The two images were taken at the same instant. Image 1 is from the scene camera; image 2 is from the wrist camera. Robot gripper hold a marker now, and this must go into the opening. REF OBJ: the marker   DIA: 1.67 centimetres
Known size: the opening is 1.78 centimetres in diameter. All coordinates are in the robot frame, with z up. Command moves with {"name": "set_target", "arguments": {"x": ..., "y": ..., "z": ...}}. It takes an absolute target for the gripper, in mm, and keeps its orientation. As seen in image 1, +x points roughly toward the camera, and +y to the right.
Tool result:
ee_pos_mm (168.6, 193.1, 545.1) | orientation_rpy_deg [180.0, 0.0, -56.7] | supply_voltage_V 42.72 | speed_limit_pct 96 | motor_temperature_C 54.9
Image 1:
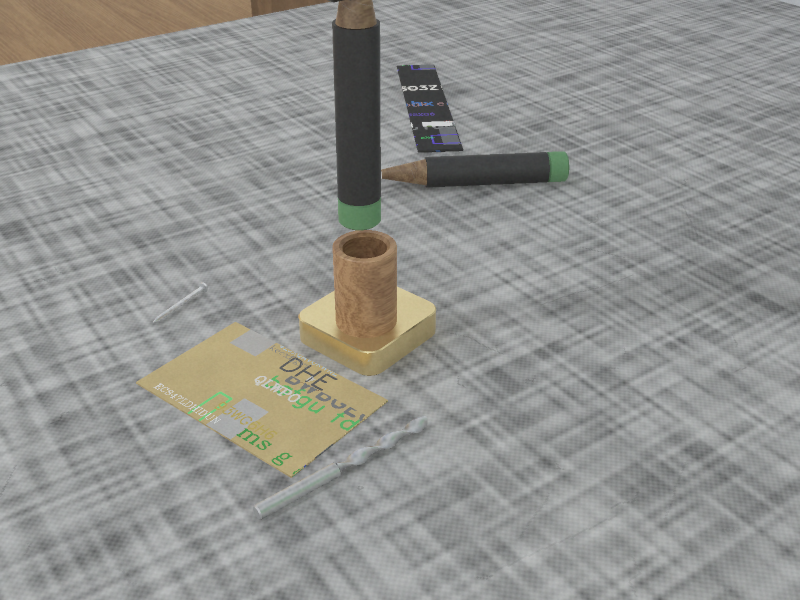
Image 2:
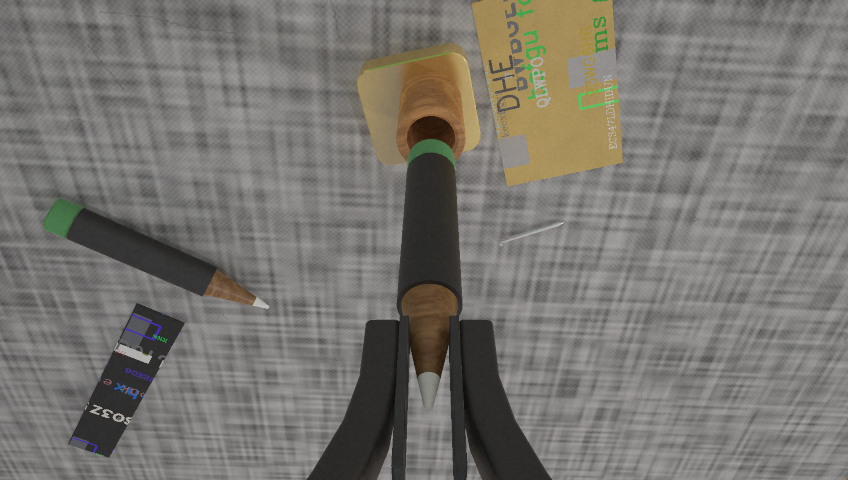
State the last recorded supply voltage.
42.72 V

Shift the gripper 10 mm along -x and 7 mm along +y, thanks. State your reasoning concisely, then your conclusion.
Now at (168.6, 193.1, 545.1)
Move by (-10.0, 7.0, 0.0)
x: 168.6 - 10.0 = 158.6
y: 193.1 + 7.0 = 200.1
z: 545.1 + 0.0 = 545.1
So: {"name": "set_target", "arguments": {"x": 158.6, "y": 200.1, "z": 545.1}}

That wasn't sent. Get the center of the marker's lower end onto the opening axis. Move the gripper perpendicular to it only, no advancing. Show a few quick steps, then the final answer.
Now at (168.6, 193.1, 545.1)
Move by (2.3, 1.6, 0.0)
x: 168.6 + 2.3 = 170.9
y: 193.1 + 1.6 = 194.7
z: 545.1 + 0.0 = 545.1
So: {"name": "set_target", "arguments": {"x": 170.9, "y": 194.7, "z": 545.1}}
